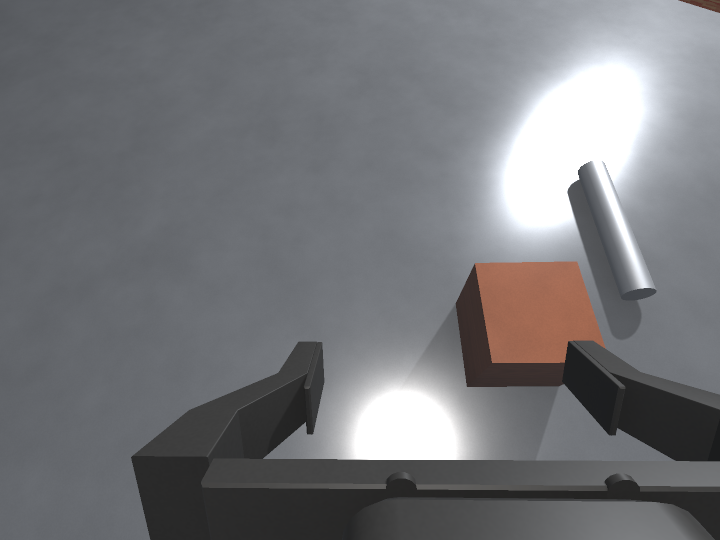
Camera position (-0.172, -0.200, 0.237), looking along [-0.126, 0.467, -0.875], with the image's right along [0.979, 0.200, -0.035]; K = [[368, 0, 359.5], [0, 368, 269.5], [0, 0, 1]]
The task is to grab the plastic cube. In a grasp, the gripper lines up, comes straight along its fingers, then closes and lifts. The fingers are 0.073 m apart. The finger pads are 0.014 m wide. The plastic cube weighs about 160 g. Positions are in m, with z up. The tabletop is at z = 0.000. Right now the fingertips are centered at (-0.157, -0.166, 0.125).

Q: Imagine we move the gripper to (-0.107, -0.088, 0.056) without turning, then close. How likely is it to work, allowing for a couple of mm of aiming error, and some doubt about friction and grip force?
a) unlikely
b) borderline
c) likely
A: c

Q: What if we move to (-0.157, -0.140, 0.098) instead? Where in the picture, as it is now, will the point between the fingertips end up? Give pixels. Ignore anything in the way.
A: (438, 315)

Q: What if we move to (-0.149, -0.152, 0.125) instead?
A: (473, 323)

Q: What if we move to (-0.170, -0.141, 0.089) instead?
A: (403, 319)

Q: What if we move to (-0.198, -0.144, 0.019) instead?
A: (348, 360)
